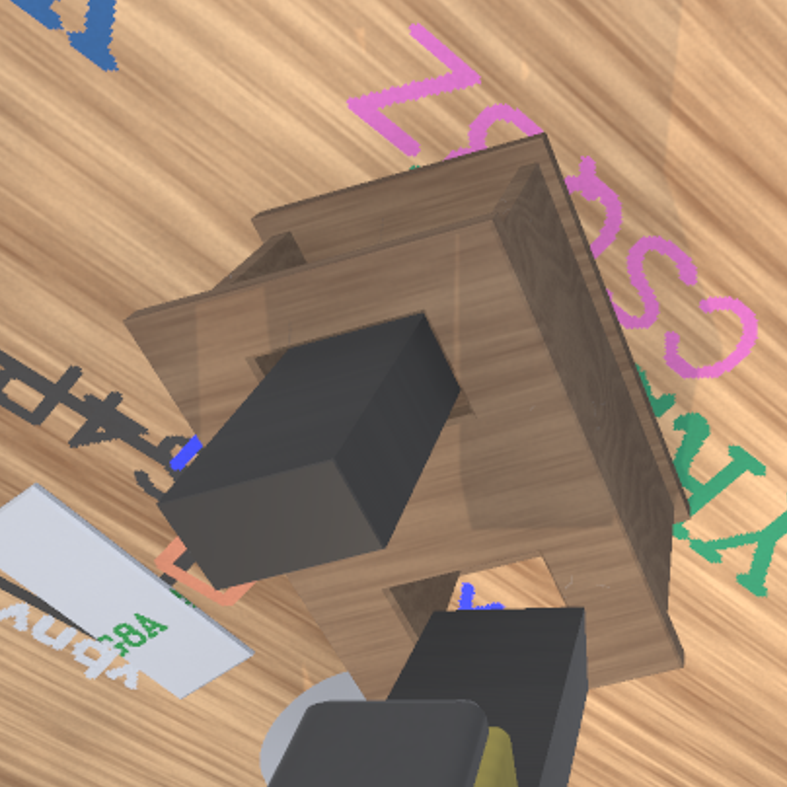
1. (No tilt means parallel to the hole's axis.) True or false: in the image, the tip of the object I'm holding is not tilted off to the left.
True
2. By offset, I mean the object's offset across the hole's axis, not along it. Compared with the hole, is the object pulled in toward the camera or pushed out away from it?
Pulled in
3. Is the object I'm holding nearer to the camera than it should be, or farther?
It's nearer than it should be.
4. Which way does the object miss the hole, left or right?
right
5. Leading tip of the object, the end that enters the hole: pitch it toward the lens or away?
Toward the lens
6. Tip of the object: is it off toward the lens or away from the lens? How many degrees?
Away from the lens, 13°
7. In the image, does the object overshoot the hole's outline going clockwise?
Yes.
